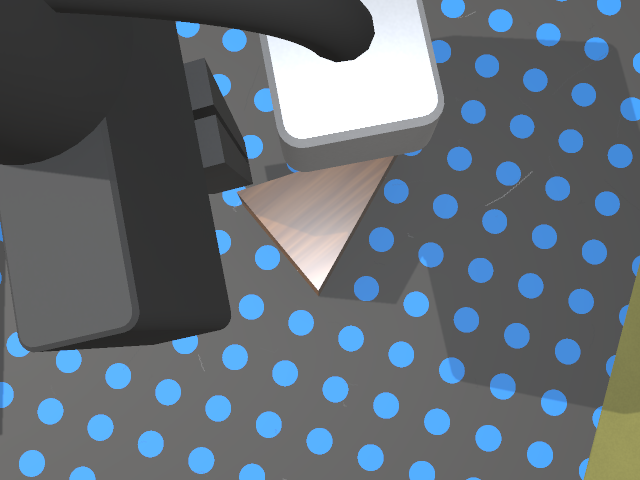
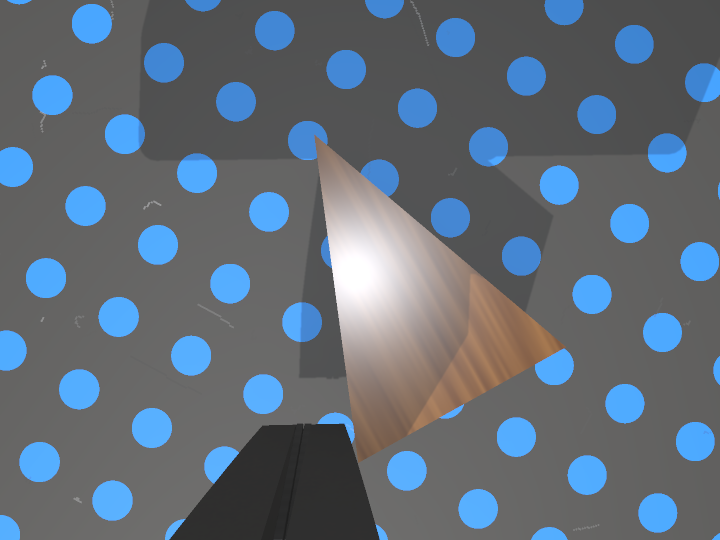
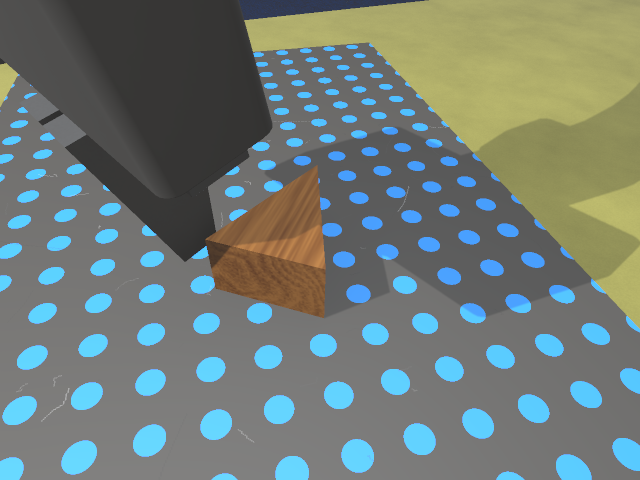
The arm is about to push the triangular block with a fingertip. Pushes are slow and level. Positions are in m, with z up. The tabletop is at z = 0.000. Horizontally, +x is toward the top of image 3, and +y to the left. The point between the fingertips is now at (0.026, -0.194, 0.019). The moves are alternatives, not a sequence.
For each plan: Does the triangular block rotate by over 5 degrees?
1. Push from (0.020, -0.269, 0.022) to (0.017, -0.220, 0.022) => Yes.
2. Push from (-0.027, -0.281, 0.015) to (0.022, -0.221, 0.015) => Yes.
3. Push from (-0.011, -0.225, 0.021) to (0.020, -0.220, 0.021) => Yes.
